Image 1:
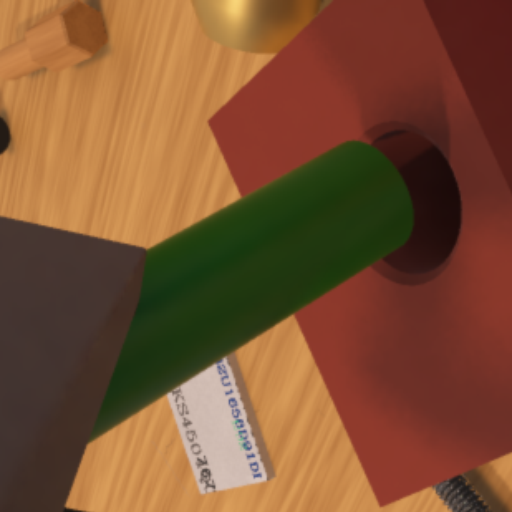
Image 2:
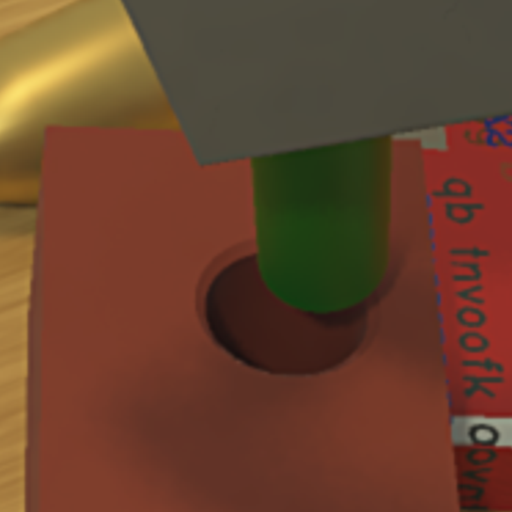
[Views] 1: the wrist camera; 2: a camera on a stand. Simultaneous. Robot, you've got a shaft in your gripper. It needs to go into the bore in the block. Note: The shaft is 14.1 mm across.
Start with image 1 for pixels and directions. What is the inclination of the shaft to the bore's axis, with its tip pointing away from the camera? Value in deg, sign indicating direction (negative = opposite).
-7

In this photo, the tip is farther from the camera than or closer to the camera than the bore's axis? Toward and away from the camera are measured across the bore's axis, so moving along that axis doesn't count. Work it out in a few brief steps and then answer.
Image 1: tip at (370, 196), bore at (399, 204)
Image 2: tip at (323, 255), bore at (287, 304)
Let g be the gap along the axis, d the offset away from image 1's camera, and s the offset downward in image 1
s ≈ -1.8 mm
In image 1 it looks 3.3 mm out along the axis: 0.69 g + 0.72 d + 0.01 s = 3.3
In image 2 it looks 2.5 mm across the axis (right is positive): -1.0 d - 0.08 s = 2.5
Solving: g = 7.3 mm, d = -2.4 mm
=> closer

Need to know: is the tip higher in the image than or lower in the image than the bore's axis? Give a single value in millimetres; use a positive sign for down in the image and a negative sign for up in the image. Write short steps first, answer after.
Tip at (370, 196), bore at (399, 204)
Gap along the axis ≈ 7.2 mm
Pushed straight in, it lands at (410, 187)
Its miss has a component of 15.0 px up in the image
Scale that way ≈ 8.1 px/mm
Offset = 15.0 / 8.1 = 1.9 mm
=> -1.9

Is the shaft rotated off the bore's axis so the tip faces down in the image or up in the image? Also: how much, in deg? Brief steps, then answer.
Tip at (370, 196)
30 mm back along its center line: (177, 309)
If it were straight, that would be at (169, 240)
The difference has a component of 69.9 px down in the image
At about 9.59 px/mm, that's 69.9 / 9.59 = 7.3 mm
Its back end leans asin(7.3 / 30) = 14° that way, so its tip points up in the image
=> up, 14 degrees
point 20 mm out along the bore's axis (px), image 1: (282, 232)
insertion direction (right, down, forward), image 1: [0.68, -0.27, 0.69]
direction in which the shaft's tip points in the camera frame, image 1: [0.68, -0.50, 0.54]
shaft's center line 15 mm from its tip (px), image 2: (321, 182)
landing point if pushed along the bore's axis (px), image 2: (312, 298)
